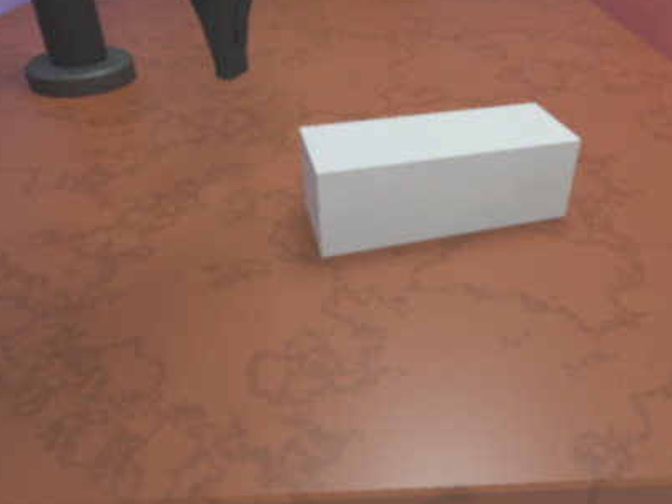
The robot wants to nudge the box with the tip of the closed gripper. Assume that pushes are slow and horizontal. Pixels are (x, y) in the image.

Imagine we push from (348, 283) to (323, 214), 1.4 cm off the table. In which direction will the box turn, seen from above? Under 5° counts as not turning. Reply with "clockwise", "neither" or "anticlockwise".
clockwise
